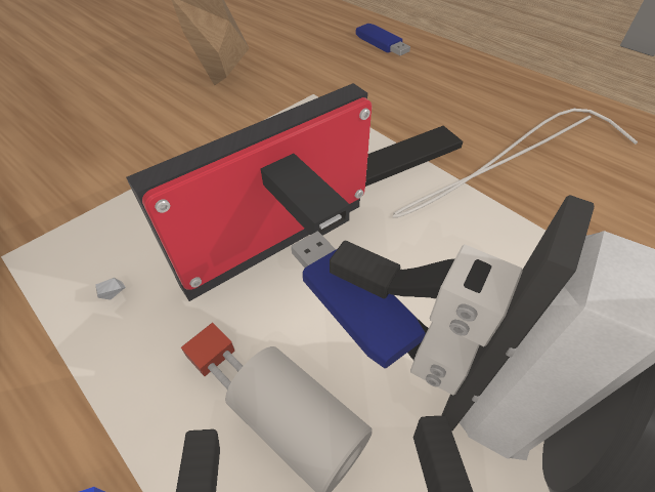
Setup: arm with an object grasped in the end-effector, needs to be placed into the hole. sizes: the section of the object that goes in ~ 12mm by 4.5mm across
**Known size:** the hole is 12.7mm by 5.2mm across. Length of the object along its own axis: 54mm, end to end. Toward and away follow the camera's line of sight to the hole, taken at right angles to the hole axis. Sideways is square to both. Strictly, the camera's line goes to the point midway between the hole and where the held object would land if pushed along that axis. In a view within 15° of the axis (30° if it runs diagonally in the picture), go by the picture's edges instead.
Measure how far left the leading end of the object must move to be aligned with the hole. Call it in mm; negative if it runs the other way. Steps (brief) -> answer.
Tip at [304, 241], hole at [332, 222]
Gap along the axis ≈ 2.1 mm
Pushed straight in, it lands at [301, 238]
Its miss has a component of 33.6 px left
Scale that way ≈ 2.67 px/mm
Offset = 33.6 / 2.67 = 12.6 mm
Answer: -12.6
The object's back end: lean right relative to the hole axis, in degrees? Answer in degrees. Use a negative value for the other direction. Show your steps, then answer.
Tip at [304, 241]
50 mm back along its center line: [396, 341]
If it were straight, that would be at [397, 342]
The difference has a component of 0.2 px left
At about 3.27 px/mm, that's 0.2 / 3.27 = 0.1 mm
Its back end leans asin(0.1 / 50) = 0° that way
Answer: 0
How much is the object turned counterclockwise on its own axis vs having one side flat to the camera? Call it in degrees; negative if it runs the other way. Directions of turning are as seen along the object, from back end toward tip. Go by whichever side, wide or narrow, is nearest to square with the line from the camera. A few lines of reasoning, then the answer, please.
Across its tip, its midline runs from [290, 249] to [318, 234]
Square to the camera, that would run from [292, 253] to [316, 230]
So it's rolled about 24° clockwise
Answer: -24
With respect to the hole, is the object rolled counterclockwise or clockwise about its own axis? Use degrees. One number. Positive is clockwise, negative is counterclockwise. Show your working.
Across its tip, its midline runs from [290, 249] to [318, 234]
Matched to the hole, that would run from [290, 249] to [318, 234]
So it's rolled about 0°
Answer: 0
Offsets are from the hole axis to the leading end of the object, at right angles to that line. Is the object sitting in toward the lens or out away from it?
in
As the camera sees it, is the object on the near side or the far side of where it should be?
the near side
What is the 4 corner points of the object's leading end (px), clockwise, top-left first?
[290, 245], [317, 230], [318, 238], [291, 253]
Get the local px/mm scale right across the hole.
2.6
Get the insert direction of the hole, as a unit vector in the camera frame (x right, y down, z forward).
[-0.60, -0.62, 0.50]
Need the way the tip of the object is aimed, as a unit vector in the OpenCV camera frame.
[-0.59, -0.62, 0.51]
